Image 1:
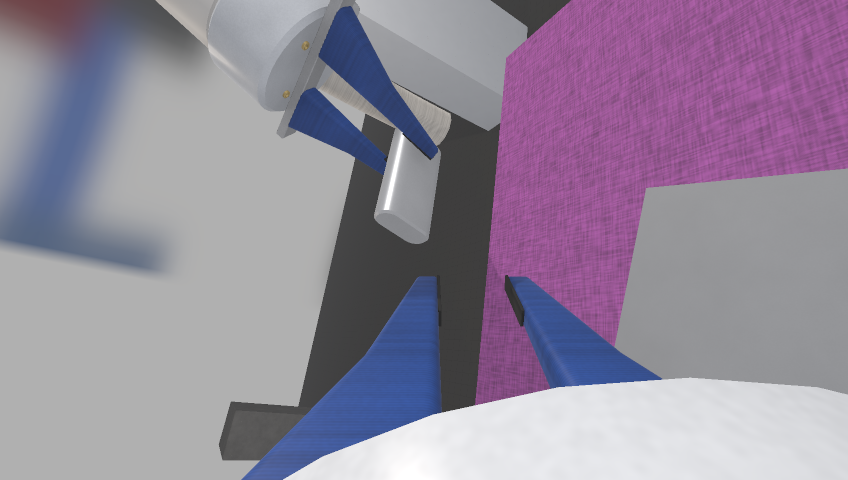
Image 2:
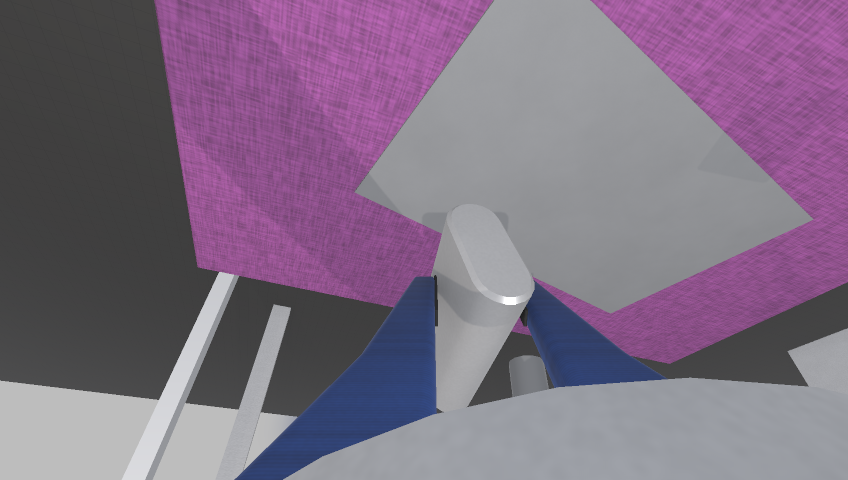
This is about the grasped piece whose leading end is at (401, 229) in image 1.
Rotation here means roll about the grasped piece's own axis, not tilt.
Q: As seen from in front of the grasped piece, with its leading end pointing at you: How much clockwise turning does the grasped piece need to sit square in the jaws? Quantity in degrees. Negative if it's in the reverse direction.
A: -15.6
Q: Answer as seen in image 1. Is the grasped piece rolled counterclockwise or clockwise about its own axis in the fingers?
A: clockwise
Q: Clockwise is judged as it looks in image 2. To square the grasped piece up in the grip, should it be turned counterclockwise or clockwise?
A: clockwise
